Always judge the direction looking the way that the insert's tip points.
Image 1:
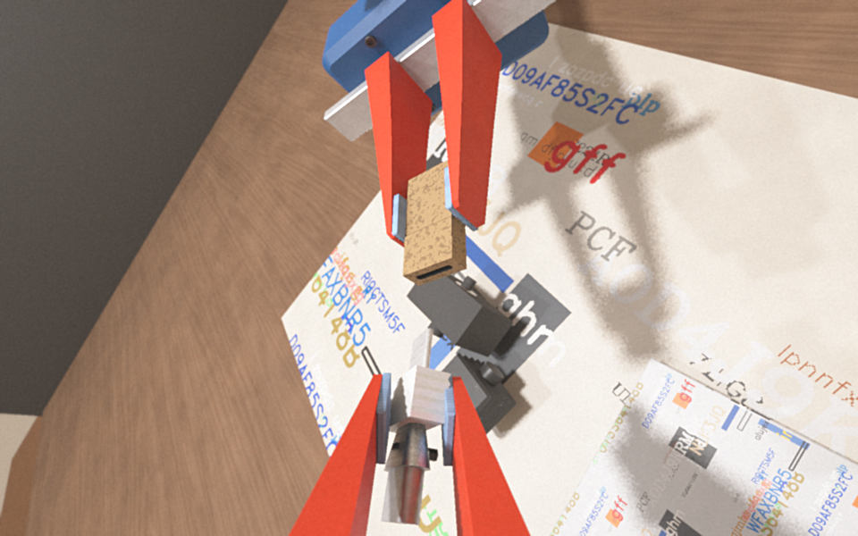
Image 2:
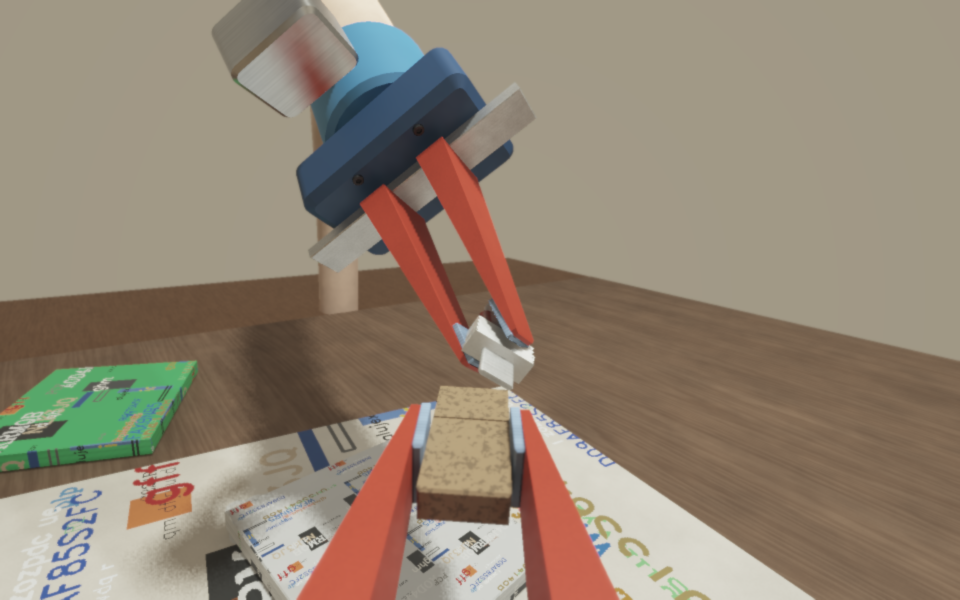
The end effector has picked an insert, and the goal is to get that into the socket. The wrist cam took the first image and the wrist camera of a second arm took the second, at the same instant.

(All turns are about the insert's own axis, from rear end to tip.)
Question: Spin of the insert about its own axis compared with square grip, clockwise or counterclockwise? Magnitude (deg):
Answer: 21° clockwise
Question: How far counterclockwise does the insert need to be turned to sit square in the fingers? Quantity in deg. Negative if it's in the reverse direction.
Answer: 21
